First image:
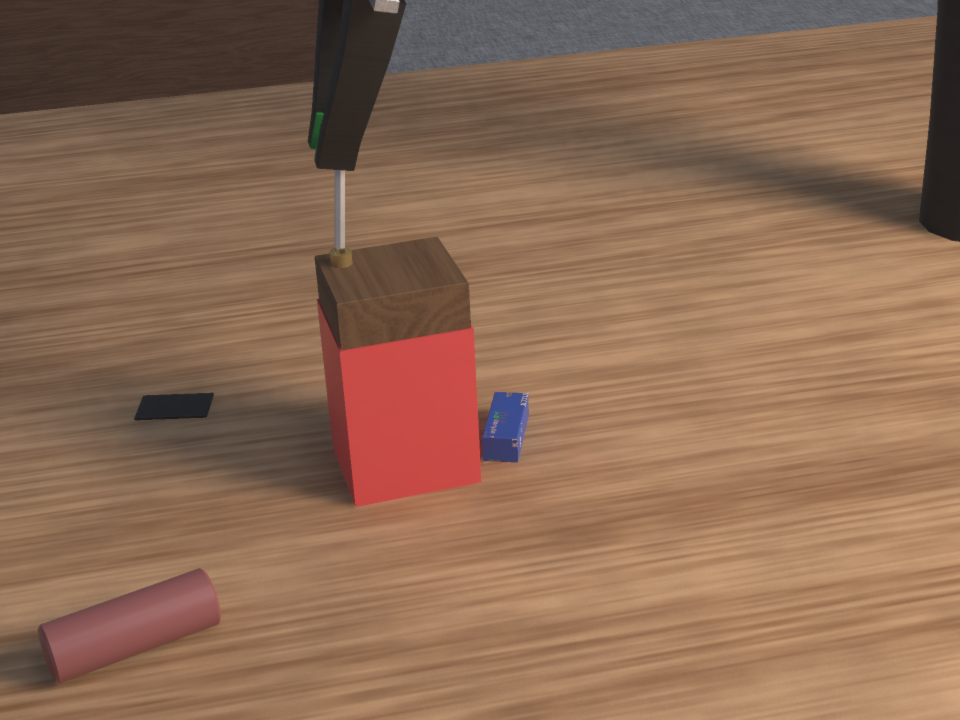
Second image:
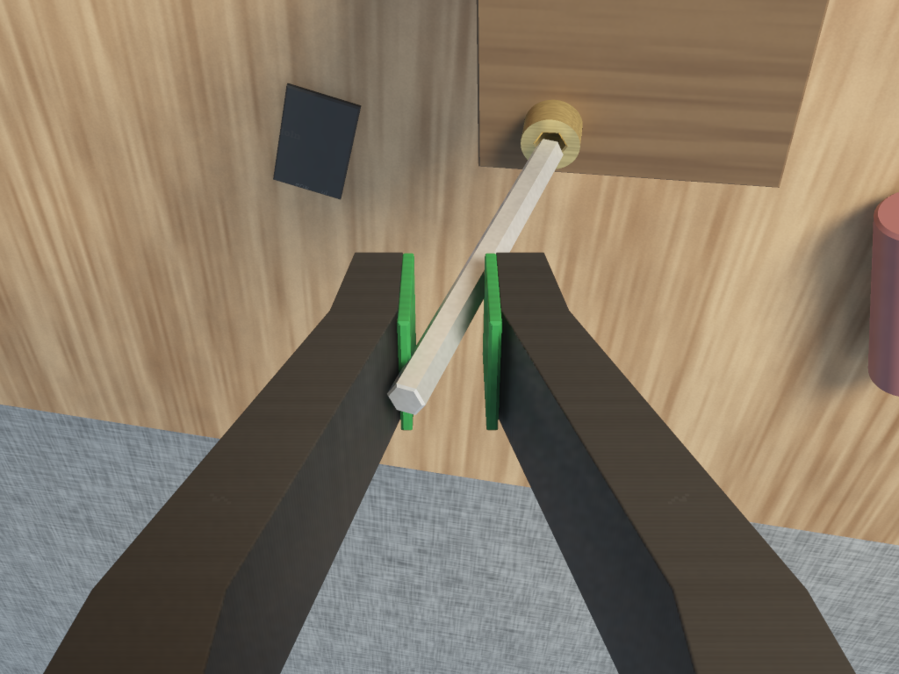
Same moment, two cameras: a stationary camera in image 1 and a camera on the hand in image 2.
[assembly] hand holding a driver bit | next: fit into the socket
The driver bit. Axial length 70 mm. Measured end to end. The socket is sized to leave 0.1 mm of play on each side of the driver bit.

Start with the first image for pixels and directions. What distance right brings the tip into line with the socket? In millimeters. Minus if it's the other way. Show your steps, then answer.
Tip at (339, 248), socket at (340, 251)
Gap along the axis ≈ 1.7 mm
Pushed straight in, it lands at (340, 251)
Its miss has a component of 0.1 px left
Scale that way ≈ 2.08 px/mm
Offset = 0.1 / 2.08 = 0.0 mm
So: 0.0
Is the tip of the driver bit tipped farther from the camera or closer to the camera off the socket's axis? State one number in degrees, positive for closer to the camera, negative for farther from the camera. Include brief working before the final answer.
Tip at (339, 248)
30 mm back along its center line: (339, 186)
If it were straight, that would be at (334, 190)
The difference has a component of 4.7 px farther from the camera
At about 0.78 px/mm, that's 4.7 / 0.78 = 6.0 mm
Its tail end leans asin(6.0 / 30) = 12° that way, so its tip points closer to the camera
So: +12
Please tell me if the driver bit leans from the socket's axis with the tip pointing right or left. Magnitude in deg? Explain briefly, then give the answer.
Tip at (339, 248)
30 mm back along its center line: (339, 186)
If it were straight, that would be at (334, 190)
The difference has a component of 5.9 px right
At about 2.12 px/mm, that's 5.9 / 2.12 = 2.8 mm
Its tail end leans asin(2.8 / 30) = 5° that way, so its tip points left
So: left, 5°
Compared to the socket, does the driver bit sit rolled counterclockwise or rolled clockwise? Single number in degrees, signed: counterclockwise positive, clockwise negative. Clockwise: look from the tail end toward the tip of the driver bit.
-2
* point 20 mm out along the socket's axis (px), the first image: (336, 213)
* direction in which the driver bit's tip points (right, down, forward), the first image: [-0.03, 0.96, 0.29]
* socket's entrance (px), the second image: (550, 145)
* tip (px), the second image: (549, 151)
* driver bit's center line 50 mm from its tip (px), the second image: (456, 312)
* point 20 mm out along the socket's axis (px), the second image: (539, 215)
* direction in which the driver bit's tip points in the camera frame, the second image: [0.34, -0.60, 0.73]
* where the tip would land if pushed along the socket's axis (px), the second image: (550, 145)
